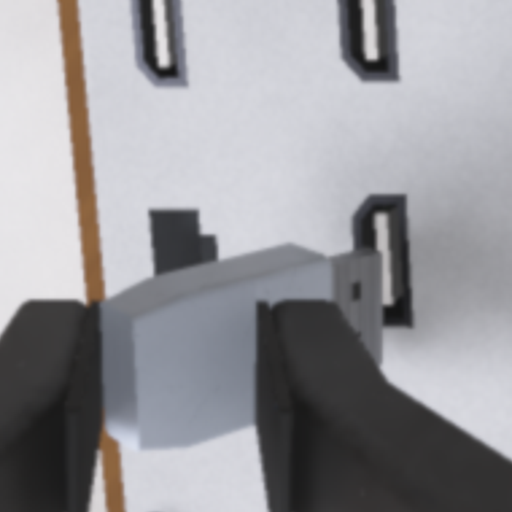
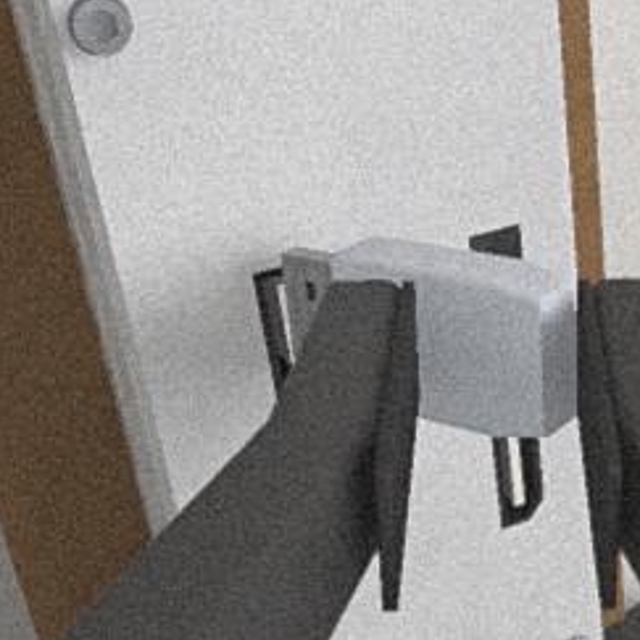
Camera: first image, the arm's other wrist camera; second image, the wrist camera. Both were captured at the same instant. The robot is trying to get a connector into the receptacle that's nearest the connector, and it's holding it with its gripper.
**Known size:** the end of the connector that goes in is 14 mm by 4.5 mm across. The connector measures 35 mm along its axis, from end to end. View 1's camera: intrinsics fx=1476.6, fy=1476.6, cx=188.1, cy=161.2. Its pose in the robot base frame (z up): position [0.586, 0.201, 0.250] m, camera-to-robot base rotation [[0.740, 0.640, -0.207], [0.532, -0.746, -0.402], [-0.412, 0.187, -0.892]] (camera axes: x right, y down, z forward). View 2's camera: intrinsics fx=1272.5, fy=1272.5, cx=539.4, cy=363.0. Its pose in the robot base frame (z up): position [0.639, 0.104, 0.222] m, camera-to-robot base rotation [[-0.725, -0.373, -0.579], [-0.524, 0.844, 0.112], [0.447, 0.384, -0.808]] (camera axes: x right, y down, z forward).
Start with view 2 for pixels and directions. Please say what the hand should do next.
Tilt the connector's rear end 31 degrees left and 3 degrees down in the image, pivoting on its leading end. Turn it 5 degrees counterclockwise, as seen from its rear end. Shift the connector 4.5 mm down in the image. Then slide it straight in.
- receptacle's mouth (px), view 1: (381, 260)
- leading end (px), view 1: (371, 303)
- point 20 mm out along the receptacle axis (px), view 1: (327, 306)
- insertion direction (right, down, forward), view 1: [0.41, -0.19, 0.89]
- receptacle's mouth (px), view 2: (292, 330)
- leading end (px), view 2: (299, 304)
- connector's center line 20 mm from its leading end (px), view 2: (438, 334)
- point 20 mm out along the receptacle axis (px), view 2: (347, 398)
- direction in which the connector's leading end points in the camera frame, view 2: [-0.85, -0.18, 0.50]
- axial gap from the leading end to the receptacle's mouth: 3.2 mm
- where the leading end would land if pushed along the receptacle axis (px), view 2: (291, 295)
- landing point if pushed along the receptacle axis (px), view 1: (379, 296)
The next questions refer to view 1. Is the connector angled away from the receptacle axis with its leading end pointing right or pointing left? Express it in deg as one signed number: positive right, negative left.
31
